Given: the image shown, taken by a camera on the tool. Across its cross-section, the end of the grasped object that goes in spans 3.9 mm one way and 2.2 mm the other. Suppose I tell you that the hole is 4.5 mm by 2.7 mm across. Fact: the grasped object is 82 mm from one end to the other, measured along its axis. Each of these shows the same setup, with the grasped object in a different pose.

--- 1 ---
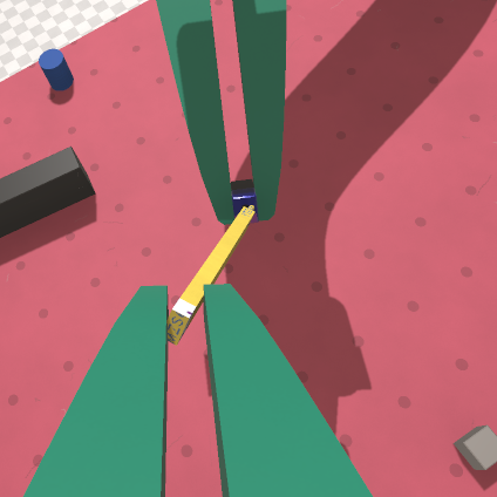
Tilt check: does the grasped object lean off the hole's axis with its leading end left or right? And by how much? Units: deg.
right, 15°

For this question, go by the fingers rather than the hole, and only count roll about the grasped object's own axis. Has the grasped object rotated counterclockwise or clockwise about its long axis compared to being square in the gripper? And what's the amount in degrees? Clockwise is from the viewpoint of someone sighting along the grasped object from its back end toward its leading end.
clockwise, 22°

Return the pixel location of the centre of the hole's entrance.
(245, 210)

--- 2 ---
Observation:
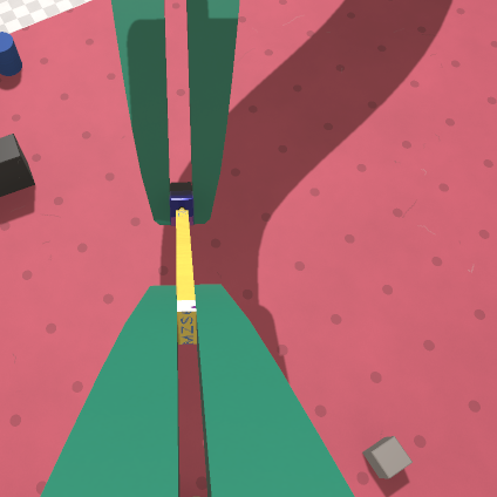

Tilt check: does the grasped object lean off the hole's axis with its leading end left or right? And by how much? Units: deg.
0°

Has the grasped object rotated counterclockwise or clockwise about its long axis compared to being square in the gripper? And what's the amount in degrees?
0°

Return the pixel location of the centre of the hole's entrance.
(181, 212)

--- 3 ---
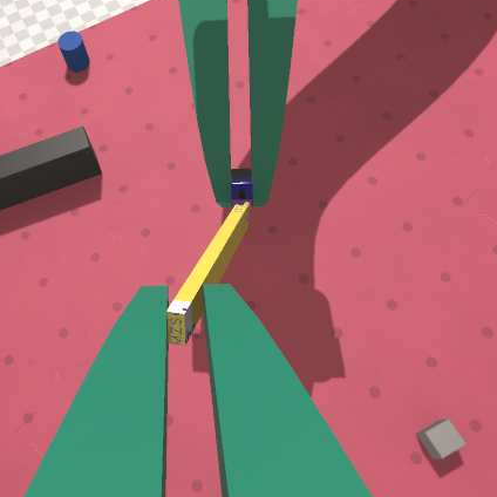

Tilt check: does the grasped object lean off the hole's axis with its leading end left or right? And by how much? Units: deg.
right, 12°

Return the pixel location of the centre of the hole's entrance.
(242, 195)
